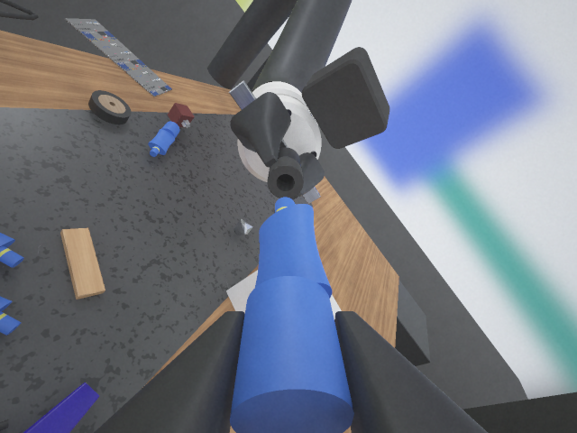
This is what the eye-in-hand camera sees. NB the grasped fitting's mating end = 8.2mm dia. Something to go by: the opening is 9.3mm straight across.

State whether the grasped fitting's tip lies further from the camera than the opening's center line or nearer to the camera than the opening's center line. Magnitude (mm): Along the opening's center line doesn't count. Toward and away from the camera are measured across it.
1.7 mm nearer

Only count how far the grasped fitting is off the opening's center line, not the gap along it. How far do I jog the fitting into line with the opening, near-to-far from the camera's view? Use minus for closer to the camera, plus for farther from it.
+1.7 mm

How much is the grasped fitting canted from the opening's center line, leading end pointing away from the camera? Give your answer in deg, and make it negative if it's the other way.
-1

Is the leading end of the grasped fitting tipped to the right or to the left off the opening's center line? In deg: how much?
1° left

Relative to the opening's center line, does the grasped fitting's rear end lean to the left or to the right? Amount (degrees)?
1° right

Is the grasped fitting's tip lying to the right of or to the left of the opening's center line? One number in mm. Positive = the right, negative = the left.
-0.1
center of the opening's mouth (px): (285, 182)
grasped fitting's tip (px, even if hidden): (285, 205)
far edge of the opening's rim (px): (285, 191)
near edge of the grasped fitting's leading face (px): (285, 197)
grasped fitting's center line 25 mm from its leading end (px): (286, 242)
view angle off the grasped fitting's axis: 28°
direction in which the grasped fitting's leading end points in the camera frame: [-0.03, -0.50, 0.86]
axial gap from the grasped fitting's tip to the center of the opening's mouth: 29.4 mm
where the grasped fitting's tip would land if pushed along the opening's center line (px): (285, 179)
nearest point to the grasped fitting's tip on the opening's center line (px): (285, 209)
